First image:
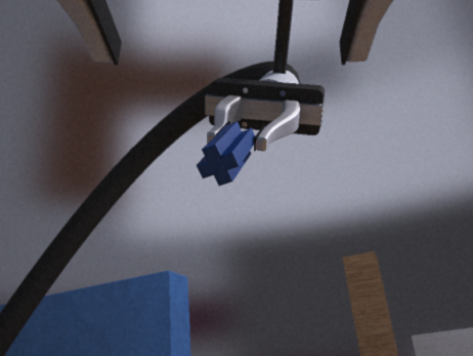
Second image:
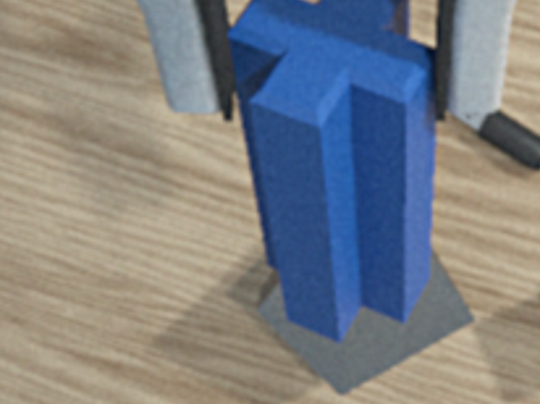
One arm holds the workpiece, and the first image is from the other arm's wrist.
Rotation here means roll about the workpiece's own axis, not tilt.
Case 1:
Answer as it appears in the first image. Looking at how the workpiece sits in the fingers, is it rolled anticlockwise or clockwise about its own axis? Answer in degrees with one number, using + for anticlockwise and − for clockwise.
+25.7
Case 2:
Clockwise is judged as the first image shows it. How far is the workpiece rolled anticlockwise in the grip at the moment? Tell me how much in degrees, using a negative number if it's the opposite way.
+25.7
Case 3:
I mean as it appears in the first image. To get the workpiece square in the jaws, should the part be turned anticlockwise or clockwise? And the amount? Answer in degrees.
Clockwise, 25.7 degrees
